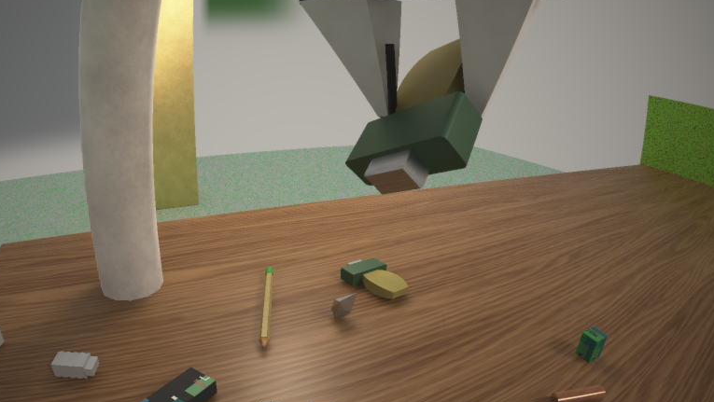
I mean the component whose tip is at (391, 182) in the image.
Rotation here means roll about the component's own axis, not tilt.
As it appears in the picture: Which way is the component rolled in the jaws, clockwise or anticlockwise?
anticlockwise
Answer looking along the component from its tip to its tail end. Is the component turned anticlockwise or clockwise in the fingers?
anticlockwise
